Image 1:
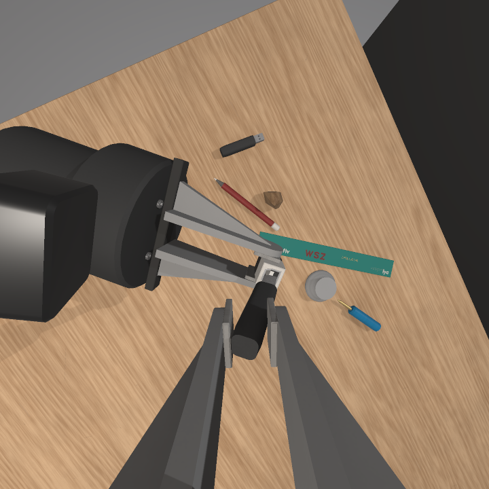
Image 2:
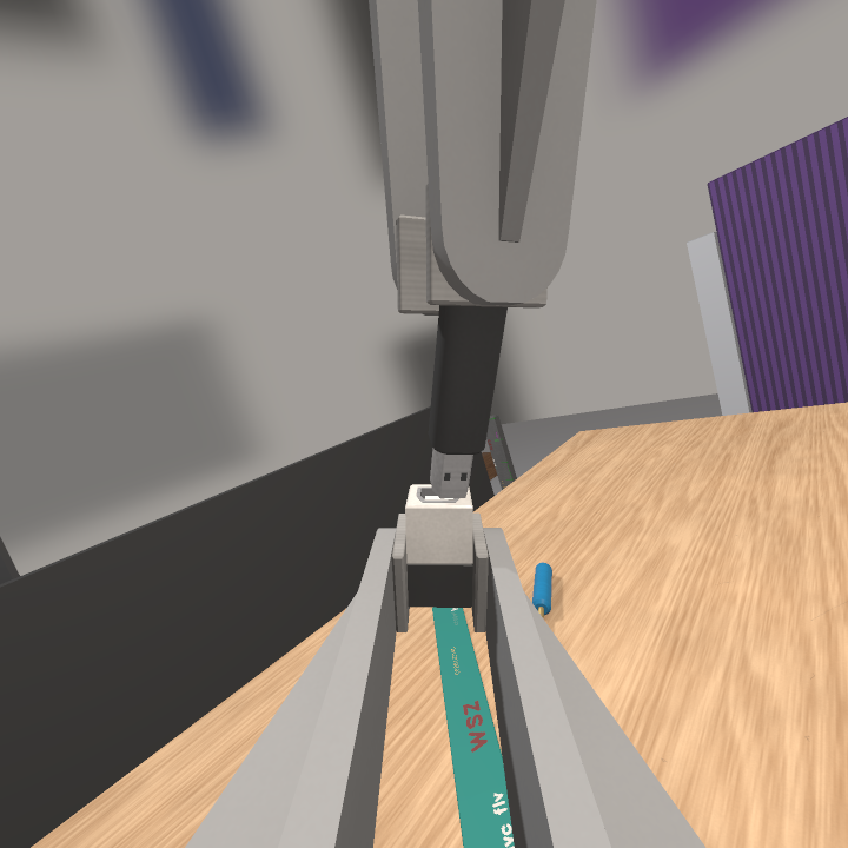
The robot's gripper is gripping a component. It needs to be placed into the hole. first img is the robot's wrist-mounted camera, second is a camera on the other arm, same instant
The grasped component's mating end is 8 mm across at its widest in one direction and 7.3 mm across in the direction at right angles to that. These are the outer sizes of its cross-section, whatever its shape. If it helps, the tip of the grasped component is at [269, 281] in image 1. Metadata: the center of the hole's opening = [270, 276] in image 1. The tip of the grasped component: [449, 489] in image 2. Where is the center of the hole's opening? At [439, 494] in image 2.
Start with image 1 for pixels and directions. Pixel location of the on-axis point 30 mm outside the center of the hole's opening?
[277, 305]

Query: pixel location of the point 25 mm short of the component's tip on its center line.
[260, 304]

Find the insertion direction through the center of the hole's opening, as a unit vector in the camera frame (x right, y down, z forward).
[-0.01, -0.31, 0.95]

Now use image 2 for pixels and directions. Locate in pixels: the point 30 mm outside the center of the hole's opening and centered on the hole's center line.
[437, 357]

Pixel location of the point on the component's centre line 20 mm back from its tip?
[459, 406]

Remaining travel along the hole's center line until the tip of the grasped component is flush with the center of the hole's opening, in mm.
1 mm

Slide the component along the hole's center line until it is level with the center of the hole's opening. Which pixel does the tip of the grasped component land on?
[449, 494]

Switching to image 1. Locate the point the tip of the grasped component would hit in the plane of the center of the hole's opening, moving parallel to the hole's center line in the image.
[269, 280]

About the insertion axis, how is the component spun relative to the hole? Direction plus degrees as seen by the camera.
CCW 10°

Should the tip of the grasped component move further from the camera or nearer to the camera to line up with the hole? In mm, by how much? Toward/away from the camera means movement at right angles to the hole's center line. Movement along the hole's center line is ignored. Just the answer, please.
2 mm nearer

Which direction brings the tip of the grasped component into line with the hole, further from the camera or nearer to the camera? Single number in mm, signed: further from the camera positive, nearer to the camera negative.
-2

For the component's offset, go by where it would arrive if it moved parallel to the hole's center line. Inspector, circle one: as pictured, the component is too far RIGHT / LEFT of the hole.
Left

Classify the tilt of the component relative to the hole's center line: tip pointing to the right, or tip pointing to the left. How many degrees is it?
15° right
